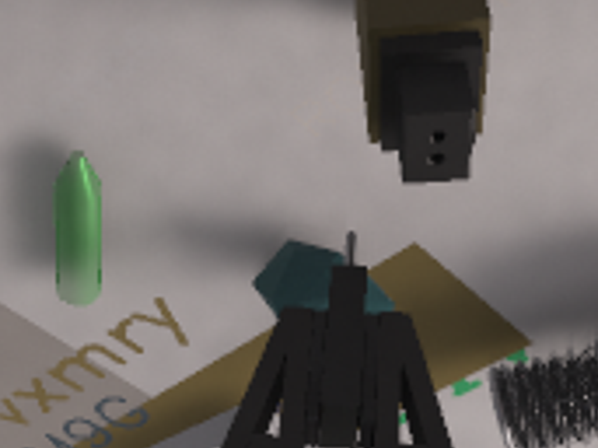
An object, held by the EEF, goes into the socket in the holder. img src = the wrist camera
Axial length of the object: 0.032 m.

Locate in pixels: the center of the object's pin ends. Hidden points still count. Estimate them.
[350, 246]
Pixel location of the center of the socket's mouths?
[437, 148]
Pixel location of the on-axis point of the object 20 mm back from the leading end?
[344, 352]
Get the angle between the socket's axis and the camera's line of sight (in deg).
41.8
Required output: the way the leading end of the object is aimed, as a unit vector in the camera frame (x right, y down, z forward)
[0.13, -0.69, 0.71]
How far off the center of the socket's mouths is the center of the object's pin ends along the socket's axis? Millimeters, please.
2.4 mm
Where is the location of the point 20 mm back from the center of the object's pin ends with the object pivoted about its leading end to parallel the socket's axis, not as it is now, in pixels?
[360, 363]
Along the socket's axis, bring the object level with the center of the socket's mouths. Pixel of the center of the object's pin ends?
[349, 233]
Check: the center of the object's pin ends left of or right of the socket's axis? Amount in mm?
12.3 mm left
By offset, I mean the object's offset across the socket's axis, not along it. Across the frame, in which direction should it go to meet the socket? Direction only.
right
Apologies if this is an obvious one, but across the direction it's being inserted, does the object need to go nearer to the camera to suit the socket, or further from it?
nearer
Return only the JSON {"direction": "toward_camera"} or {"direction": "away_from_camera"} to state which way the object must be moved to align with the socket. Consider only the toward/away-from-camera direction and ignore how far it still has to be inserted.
{"direction": "toward_camera"}
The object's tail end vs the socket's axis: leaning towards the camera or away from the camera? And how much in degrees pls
6.5° towards
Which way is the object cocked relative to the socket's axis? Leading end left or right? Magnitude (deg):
5.1° right
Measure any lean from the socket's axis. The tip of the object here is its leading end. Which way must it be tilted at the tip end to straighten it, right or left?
left
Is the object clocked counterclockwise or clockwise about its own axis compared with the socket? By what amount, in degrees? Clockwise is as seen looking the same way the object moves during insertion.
Can't tell exactly from this view: probably between 11.0° clockwise and 17.0° counterclockwise. A closer look or another angle would help.
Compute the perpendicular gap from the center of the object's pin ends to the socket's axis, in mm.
17.6
